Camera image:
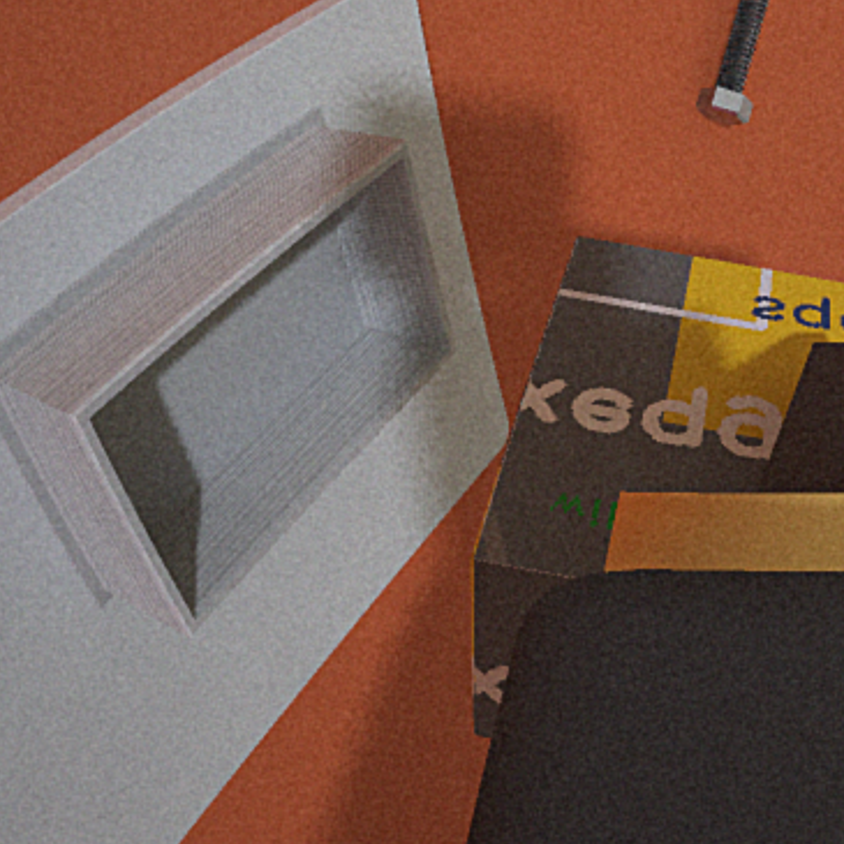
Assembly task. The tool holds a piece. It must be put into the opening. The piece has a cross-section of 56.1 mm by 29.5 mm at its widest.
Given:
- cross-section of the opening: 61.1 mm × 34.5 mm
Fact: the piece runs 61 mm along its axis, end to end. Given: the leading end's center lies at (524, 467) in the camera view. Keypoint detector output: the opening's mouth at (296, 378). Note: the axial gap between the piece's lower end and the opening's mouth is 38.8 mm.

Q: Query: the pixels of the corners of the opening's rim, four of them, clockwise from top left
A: (88, 418), (403, 157), (450, 349), (195, 620)
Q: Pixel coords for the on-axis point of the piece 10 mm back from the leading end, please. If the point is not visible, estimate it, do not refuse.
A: (608, 482)
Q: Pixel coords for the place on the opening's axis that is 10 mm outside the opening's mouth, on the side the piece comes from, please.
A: (350, 396)
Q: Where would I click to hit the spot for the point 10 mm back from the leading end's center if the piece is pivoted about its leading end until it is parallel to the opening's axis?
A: (597, 489)
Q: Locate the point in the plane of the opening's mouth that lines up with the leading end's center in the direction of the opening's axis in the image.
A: (289, 391)
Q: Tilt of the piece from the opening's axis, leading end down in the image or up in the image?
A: down
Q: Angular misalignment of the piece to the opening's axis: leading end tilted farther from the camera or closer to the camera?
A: closer
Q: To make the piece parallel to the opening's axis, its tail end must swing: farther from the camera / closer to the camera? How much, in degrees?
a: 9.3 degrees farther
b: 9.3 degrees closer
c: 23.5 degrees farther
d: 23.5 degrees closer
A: d
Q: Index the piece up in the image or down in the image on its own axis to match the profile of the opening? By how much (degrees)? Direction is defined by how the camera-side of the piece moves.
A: 3.5 degrees down
